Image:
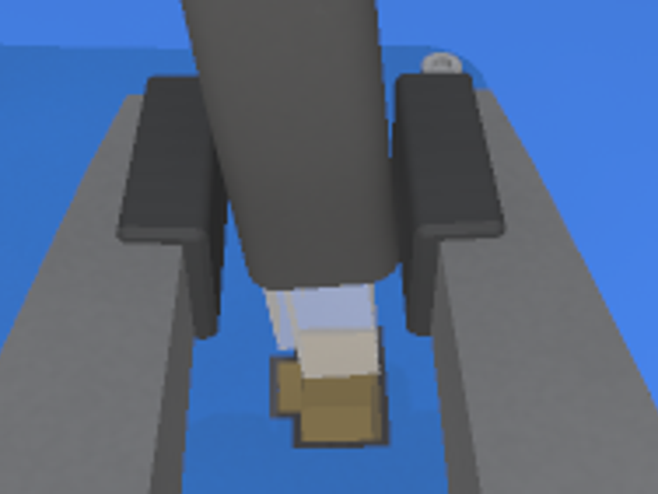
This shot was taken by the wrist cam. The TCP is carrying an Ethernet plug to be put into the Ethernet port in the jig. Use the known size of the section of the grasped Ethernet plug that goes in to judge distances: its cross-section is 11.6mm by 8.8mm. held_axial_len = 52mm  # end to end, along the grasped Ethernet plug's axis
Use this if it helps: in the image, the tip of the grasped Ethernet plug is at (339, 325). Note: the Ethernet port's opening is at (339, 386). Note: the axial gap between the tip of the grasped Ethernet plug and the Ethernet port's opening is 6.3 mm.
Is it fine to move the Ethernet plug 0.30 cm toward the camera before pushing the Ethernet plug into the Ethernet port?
No. Swing the Ethernet plug's top 6 deg right, pivoting on its bottom. Then make that move, and push it straight in.
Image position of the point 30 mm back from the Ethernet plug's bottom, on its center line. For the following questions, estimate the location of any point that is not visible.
(301, 94)
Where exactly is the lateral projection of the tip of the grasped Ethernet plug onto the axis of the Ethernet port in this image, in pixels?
(340, 351)
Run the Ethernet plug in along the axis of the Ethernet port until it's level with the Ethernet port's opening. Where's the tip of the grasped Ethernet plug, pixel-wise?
(339, 360)
